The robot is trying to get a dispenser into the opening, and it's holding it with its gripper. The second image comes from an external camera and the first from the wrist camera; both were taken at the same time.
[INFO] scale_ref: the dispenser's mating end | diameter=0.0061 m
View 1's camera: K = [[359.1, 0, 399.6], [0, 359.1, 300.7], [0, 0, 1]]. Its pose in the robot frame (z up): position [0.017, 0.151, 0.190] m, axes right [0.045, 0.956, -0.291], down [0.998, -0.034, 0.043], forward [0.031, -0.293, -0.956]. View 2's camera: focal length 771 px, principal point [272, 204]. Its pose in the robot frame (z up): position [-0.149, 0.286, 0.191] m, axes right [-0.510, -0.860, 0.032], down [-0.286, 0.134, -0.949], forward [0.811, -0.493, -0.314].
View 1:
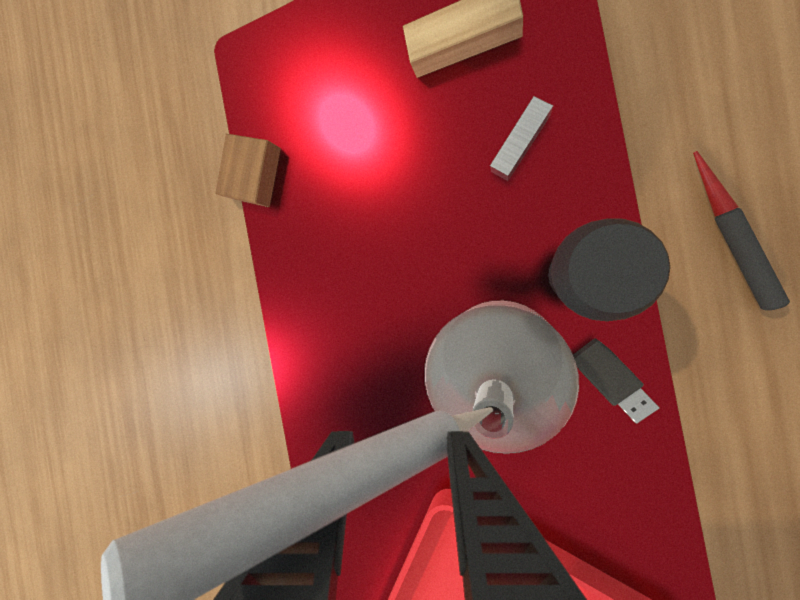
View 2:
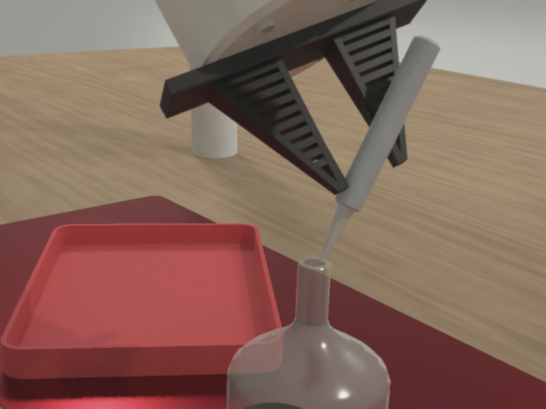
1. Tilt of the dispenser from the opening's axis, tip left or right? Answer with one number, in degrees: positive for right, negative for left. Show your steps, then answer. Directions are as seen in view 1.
Tip at [490, 409]
50 mm back along its center line: [343, 479]
If it were straight, that would be at [473, 526]
The difference has a component of 142.4 px left
At about 6.29 px/mm, that's 142.4 / 6.29 = 22.6 mm
Its back end leans asin(22.6 / 50) = 27° that way, so its tip points right
=> 27

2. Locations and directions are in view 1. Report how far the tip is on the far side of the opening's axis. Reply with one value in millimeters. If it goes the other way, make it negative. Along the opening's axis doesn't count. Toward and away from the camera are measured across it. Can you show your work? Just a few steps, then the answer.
View 1: tip at [490, 409], opening at [492, 419]
View 2: tip at [320, 260], opening at [314, 262]
Let g be the gap along the axis, d the offset away from view 1's camera, and s the offset to the right in view 1
s ≈ -0.7 mm
In view 1 it looks -2.4 mm out along the axis: 0.35 g + 0.94 d + 0.01 s = -2.4
In view 2 it looks 0.7 mm out along the axis: 0.92 g + 0.35 d - 0.16 s = 0.7
Solving: g = 1.9 mm, d = -3.2 mm
=> -3.2

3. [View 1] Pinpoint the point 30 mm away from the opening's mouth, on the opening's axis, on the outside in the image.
[485, 472]

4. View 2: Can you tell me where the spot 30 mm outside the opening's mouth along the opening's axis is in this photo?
[318, 179]

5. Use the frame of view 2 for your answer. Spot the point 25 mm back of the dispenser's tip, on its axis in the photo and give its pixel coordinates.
[352, 195]

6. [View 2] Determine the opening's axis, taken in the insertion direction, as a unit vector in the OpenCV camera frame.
[-0.03, 0.95, 0.31]

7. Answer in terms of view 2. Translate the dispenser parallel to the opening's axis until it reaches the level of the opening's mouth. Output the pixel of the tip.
[320, 266]

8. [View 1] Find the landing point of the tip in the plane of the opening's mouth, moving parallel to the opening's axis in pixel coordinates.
[491, 407]
